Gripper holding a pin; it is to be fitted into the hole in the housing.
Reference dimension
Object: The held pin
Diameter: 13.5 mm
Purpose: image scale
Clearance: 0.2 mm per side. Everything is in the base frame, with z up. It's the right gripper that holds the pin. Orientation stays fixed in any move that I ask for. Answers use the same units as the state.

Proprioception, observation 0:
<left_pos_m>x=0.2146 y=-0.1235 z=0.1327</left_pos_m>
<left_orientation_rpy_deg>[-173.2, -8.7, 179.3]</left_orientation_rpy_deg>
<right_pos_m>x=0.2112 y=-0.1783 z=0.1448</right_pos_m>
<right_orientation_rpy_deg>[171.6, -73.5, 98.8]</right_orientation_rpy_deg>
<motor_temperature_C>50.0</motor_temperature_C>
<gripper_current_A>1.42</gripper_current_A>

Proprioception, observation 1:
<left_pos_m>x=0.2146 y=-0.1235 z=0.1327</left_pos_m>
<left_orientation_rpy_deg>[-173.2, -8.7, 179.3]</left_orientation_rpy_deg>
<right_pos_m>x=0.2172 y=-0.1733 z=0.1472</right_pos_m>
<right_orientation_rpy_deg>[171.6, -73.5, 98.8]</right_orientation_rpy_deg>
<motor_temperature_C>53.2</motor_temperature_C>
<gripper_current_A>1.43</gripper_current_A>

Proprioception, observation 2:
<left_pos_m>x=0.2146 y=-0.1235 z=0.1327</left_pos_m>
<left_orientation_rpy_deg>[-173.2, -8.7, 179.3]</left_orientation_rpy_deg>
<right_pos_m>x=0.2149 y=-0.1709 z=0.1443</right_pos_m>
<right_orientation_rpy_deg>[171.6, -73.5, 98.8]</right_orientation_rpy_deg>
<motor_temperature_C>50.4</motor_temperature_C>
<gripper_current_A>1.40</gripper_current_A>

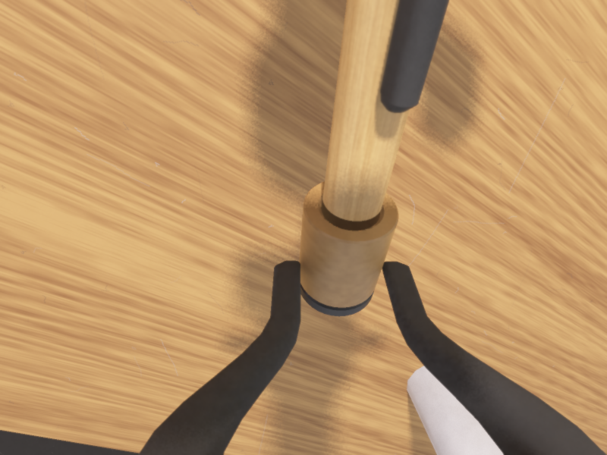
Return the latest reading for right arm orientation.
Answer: [171.6, -73.5, 98.8]
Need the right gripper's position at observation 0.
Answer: x=0.2112 y=-0.1783 z=0.1448
